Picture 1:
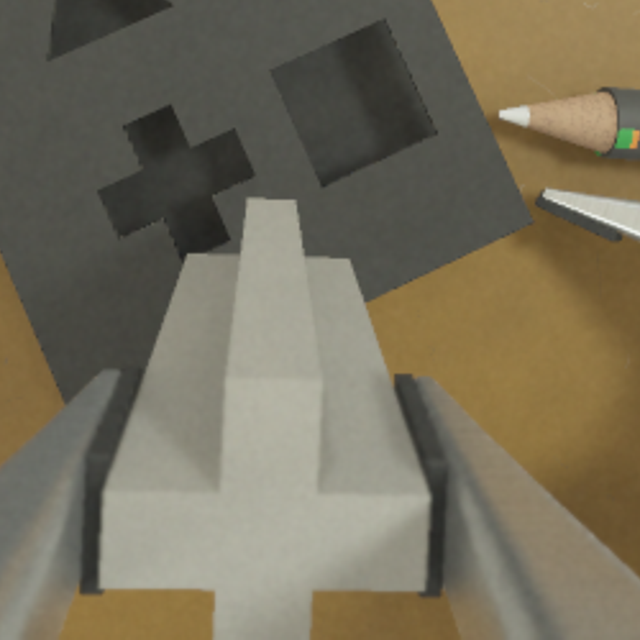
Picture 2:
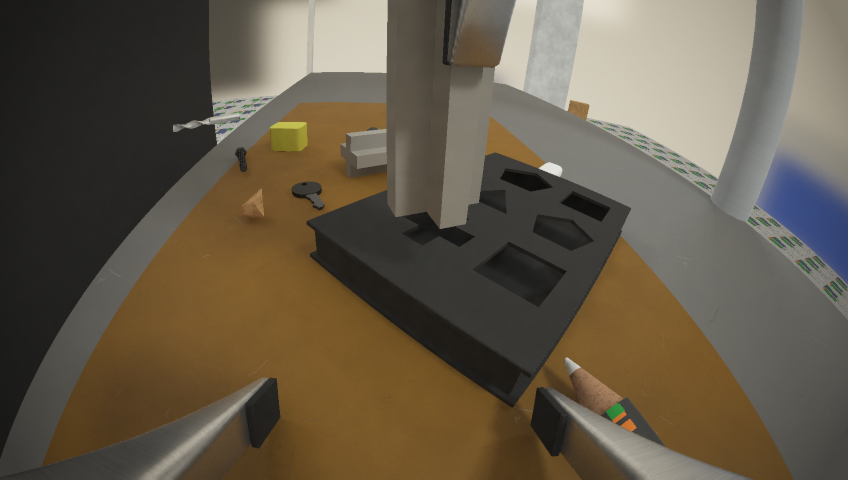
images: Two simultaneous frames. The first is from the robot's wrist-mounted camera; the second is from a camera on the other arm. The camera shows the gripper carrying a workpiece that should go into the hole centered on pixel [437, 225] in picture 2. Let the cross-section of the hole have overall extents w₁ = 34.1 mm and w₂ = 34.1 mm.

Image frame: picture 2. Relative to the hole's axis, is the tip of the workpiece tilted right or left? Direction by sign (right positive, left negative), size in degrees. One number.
+3
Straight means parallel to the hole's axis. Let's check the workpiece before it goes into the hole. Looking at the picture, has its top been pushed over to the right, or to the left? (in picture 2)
Left
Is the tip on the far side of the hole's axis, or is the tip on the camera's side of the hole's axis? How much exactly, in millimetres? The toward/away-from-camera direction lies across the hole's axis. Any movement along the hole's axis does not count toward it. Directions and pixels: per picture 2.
Camera's side, 25.8 mm
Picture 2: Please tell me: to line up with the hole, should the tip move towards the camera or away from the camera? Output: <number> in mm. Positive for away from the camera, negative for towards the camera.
+25.8
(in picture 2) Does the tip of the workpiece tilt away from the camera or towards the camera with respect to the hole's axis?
Away
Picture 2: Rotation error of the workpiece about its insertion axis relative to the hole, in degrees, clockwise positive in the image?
+27
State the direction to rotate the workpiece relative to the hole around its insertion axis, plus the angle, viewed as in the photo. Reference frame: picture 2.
counterclockwise, 27°
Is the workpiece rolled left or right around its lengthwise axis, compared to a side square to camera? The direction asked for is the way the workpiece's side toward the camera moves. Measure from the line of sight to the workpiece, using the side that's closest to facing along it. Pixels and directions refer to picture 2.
Right
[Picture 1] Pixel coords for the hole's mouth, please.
x=176, y=183
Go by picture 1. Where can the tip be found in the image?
x=267, y=279
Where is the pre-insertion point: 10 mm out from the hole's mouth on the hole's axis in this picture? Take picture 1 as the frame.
x=170, y=190
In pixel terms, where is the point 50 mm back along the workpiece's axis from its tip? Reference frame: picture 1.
x=266, y=421
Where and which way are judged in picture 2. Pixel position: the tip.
x=433, y=203
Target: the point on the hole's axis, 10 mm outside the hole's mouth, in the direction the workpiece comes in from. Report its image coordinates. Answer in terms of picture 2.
x=439, y=206
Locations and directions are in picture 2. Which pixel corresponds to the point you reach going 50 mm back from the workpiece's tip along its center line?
x=442, y=58
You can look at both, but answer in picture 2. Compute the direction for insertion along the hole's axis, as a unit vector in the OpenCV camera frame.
[-0.09, 0.83, 0.55]
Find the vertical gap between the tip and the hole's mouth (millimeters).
24.3 mm
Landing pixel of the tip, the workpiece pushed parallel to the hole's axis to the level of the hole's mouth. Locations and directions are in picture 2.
x=427, y=258
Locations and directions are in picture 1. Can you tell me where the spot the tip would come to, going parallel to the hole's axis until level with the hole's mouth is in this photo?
x=269, y=249
